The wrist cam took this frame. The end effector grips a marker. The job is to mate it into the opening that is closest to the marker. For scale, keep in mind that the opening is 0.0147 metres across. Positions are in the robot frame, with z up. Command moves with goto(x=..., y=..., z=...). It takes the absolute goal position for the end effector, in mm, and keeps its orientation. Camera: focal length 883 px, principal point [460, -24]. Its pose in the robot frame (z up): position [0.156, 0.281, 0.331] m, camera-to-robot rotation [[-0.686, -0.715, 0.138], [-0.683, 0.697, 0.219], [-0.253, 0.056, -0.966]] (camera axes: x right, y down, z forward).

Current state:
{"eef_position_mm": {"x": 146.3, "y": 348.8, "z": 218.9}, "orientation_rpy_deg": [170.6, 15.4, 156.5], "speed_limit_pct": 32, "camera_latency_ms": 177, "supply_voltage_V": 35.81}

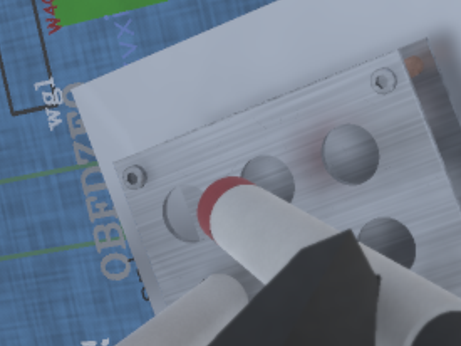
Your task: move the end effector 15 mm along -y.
goto(x=146.3, y=333.8, z=218.9)
